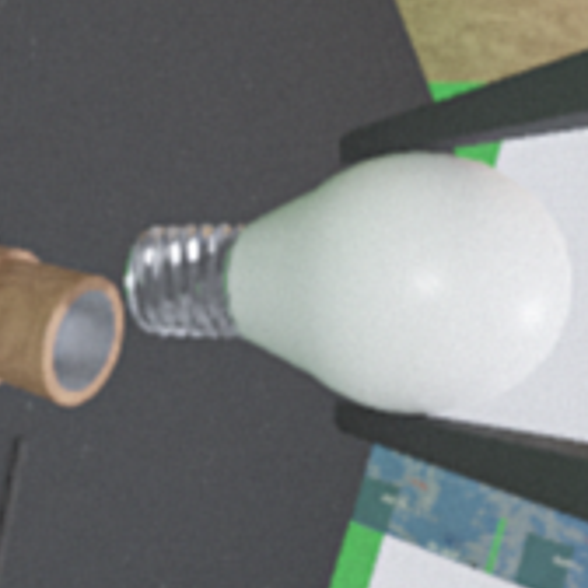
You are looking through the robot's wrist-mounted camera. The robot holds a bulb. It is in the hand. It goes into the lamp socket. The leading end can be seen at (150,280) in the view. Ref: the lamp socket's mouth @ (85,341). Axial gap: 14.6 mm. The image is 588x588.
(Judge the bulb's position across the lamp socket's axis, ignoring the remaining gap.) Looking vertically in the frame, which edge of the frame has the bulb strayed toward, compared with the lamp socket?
The top edge
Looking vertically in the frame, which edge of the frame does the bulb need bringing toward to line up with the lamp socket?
The bottom edge
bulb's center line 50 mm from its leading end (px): (372,282)
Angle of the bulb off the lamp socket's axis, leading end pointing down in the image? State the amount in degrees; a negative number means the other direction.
11
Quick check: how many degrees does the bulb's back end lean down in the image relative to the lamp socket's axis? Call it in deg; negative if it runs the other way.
-11
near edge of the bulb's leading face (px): (125,271)
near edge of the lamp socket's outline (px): (55,335)
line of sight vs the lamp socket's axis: 57°
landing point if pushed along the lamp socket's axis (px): (101,269)
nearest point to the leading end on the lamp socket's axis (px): (133,356)
